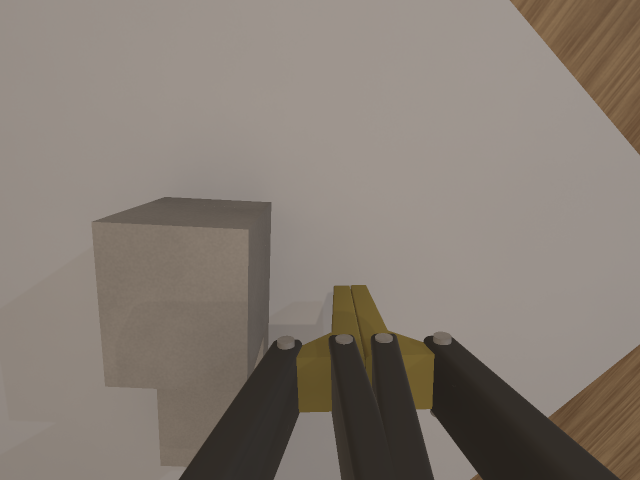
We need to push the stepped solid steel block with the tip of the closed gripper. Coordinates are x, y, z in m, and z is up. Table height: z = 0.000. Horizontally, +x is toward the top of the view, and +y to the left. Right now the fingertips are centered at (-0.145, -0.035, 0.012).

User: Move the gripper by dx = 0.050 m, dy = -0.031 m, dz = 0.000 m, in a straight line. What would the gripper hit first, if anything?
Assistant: Nothing

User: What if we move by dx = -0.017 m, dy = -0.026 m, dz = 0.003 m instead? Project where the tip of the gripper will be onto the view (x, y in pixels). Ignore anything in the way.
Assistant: (417, 347)

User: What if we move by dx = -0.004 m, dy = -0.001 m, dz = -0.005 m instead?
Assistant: (351, 308)
